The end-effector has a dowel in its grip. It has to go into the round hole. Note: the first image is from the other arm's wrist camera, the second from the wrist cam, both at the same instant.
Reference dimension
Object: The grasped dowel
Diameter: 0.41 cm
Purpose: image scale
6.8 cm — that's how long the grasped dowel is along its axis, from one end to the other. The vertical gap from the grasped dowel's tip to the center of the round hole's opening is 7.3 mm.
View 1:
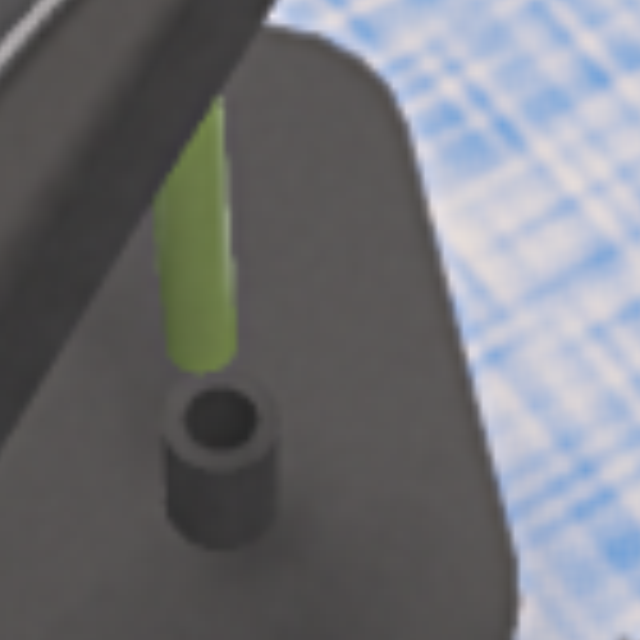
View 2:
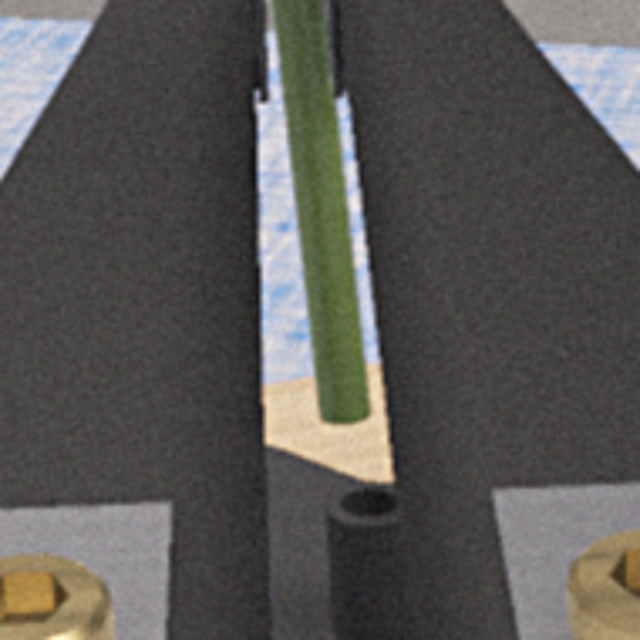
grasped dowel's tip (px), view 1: (201, 342)
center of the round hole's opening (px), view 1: (220, 418)
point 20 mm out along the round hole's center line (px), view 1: (218, 234)
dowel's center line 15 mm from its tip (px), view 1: (189, 191)
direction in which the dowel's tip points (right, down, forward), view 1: [0.04, 0.51, 0.86]
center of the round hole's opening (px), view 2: (369, 503)
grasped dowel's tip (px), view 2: (345, 413)
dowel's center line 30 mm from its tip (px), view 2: (302, 33)
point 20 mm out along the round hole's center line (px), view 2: (352, 253)
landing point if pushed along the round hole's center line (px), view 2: (351, 503)
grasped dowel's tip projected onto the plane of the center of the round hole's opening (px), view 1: (202, 405)

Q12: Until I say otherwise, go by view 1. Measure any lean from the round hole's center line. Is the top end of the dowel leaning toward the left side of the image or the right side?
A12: Left side

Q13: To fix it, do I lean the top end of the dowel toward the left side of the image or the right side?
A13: Right side

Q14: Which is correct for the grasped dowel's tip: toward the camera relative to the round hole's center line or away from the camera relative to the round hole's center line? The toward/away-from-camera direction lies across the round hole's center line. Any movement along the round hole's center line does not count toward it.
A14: away

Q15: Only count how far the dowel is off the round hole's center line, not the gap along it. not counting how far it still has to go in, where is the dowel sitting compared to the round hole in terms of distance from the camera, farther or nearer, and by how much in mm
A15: farther, 1 mm

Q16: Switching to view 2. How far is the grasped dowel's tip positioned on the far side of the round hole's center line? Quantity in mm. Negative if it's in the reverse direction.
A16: 0
